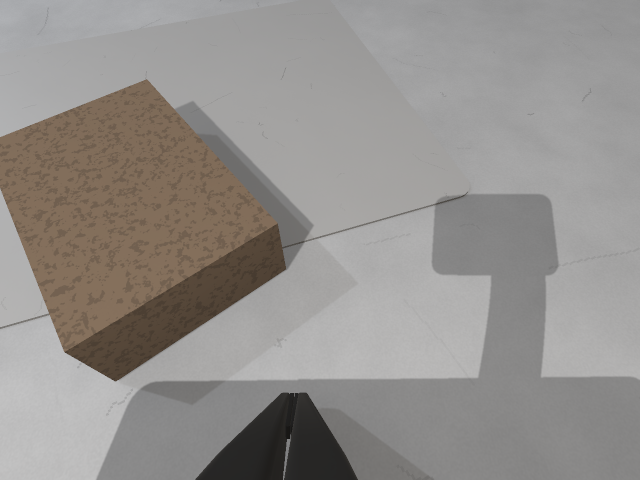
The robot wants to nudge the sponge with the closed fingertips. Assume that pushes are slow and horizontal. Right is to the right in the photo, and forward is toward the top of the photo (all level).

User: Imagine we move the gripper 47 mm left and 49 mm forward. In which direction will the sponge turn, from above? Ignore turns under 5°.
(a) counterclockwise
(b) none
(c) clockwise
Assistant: b

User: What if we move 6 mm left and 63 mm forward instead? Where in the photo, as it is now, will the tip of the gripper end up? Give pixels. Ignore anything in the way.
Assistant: (285, 228)

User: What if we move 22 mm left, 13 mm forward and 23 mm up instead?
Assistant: (207, 326)

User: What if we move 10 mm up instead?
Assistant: (291, 390)

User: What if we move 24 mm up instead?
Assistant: (287, 375)
